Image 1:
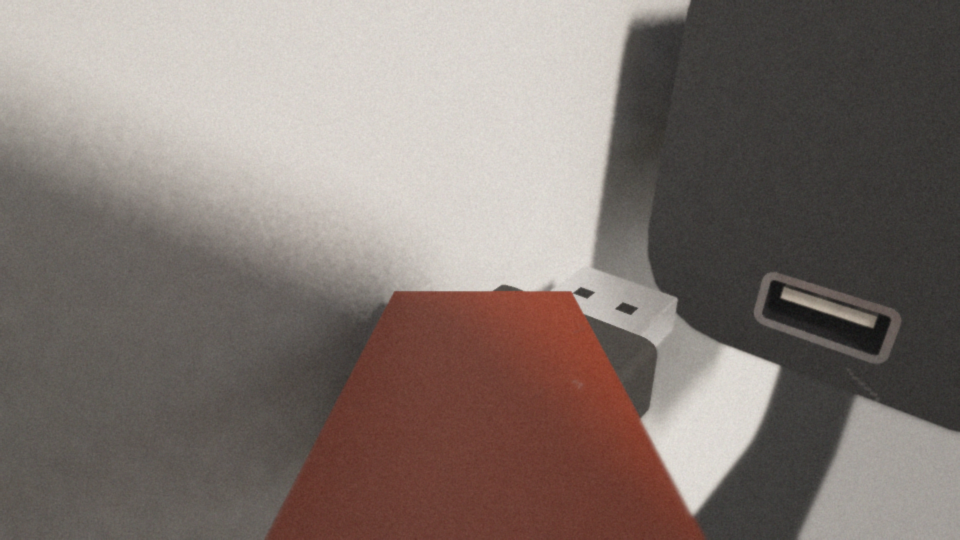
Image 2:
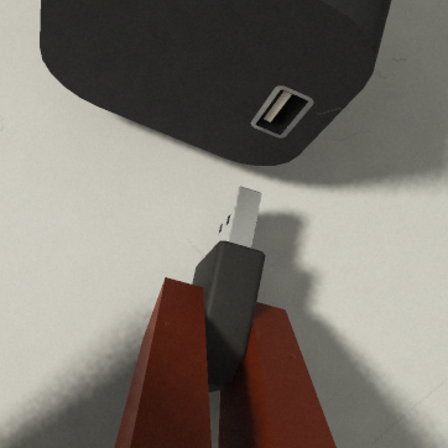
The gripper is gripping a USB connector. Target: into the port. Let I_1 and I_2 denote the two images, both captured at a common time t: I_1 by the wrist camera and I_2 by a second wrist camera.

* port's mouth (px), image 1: [823, 316]
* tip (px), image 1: [627, 296]
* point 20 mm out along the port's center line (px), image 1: [764, 398]
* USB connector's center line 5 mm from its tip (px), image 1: [606, 315]
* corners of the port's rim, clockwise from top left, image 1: [771, 278], [892, 317], [878, 357], [760, 316]
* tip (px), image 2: [241, 200]
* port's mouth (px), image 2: [280, 113]
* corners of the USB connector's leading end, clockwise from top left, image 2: [239, 185], [262, 192], [243, 213], [221, 207]
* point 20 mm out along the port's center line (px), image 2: [249, 221]
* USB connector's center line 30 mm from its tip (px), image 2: [209, 352]
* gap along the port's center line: 8 mm
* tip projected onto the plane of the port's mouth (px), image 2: [252, 163]
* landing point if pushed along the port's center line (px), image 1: [657, 274]
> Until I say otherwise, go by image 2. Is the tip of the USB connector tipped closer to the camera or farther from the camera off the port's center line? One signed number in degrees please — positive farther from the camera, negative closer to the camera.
-1.3
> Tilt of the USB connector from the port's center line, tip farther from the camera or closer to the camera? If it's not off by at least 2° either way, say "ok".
ok
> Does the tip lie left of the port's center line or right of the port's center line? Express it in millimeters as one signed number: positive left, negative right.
+2
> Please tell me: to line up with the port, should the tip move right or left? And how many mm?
right, 2 mm
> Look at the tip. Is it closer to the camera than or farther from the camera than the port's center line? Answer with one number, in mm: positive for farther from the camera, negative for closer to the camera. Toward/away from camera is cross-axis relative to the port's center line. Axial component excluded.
+19
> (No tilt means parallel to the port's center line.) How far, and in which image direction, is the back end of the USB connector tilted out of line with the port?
4.4° to the right
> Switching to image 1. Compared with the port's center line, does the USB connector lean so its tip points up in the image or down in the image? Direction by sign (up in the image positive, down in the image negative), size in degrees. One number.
+4.5
